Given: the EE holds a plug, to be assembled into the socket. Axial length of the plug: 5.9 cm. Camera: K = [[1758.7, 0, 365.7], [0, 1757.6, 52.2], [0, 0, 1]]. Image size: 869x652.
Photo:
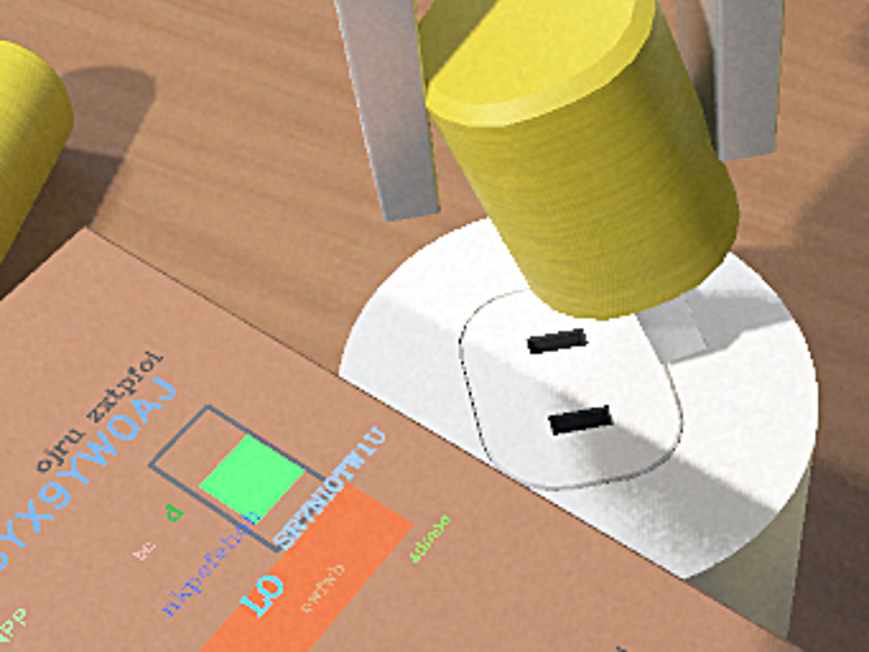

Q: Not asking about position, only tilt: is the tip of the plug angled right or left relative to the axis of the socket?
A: Right
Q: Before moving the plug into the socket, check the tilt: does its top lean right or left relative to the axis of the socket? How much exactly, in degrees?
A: Left, 16°
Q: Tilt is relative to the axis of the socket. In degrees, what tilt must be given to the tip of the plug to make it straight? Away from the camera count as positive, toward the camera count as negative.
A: -6°
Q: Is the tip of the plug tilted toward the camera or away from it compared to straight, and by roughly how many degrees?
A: Away from the camera, 6°
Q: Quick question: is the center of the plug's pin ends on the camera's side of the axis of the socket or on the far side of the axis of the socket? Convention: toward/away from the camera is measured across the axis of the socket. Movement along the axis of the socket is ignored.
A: Far side
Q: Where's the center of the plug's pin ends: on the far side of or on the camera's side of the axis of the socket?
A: Far side
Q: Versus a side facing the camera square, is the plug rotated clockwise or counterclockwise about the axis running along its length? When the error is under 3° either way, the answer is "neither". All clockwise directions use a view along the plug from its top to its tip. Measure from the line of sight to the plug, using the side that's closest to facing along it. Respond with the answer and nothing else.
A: Clockwise
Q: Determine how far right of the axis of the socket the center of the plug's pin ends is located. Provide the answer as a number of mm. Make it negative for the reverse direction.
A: 12.7
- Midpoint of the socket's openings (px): [568, 380]
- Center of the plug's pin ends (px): [668, 314]
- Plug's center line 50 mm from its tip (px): [550, 73]
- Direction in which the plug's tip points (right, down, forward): [0.38, 0.64, 0.67]
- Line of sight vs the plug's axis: 36°
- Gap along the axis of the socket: 2.4 mm
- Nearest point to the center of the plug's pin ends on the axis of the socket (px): [568, 368]
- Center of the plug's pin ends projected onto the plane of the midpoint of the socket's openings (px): [668, 326]
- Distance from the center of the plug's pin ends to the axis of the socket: 15.7 mm
